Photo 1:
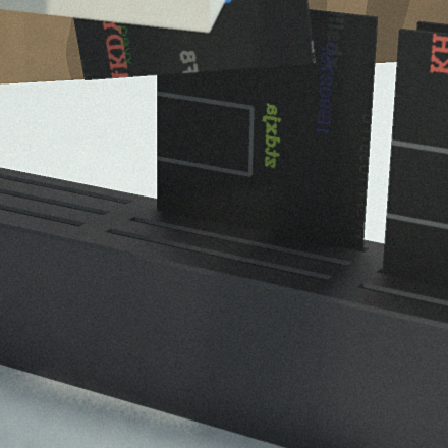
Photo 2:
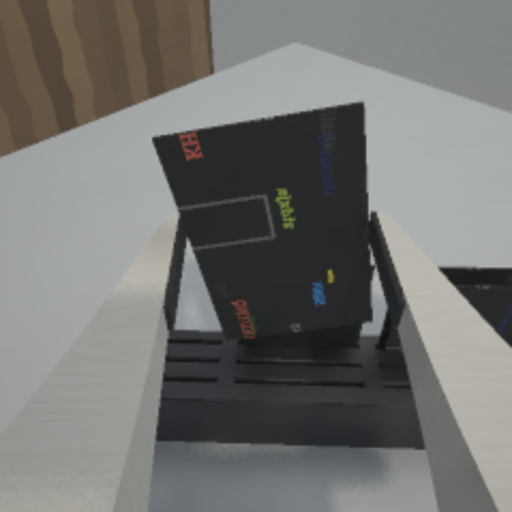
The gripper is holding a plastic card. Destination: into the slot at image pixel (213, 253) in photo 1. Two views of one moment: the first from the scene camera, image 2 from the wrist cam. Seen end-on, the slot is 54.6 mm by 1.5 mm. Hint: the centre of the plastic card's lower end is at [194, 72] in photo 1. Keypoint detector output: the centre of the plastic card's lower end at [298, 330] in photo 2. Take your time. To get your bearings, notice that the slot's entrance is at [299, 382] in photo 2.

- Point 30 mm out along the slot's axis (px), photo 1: [215, 120]
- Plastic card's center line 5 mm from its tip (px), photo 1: [190, 48]
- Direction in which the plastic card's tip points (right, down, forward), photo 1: [0.14, 0.95, 0.28]
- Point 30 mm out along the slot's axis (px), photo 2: [303, 339]
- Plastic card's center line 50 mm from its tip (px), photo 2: [277, 228]
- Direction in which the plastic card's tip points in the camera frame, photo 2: [0.17, 0.74, 0.66]
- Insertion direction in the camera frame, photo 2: [0.00, 0.75, 0.66]
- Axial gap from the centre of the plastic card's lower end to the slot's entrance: 40.6 mm
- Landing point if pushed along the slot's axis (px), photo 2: [293, 391]
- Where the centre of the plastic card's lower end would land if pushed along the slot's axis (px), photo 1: [192, 256]

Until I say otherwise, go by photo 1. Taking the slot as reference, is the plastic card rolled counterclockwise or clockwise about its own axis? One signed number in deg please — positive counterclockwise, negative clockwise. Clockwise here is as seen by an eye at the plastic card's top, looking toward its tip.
+3

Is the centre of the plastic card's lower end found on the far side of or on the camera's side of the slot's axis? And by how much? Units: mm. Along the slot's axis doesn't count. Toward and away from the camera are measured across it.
Camera's side, 2.3 mm

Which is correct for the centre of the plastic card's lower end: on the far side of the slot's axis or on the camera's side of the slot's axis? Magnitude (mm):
Camera's side, 2.3 mm

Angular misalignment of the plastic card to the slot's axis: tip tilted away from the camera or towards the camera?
Towards

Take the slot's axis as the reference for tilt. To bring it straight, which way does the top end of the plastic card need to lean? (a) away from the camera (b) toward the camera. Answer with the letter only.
b

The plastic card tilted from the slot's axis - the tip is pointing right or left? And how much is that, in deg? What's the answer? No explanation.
Right, 9 degrees

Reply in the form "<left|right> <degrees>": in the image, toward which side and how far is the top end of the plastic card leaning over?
left 9

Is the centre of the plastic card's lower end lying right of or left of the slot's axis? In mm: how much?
Left, 4.6 mm

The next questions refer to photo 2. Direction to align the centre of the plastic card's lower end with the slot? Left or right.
Right

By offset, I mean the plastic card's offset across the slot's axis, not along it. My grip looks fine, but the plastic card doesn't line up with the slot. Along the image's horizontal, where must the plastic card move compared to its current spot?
To the right of it.

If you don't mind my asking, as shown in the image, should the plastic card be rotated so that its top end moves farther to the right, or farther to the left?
Its top end should move 10° farther to the right.
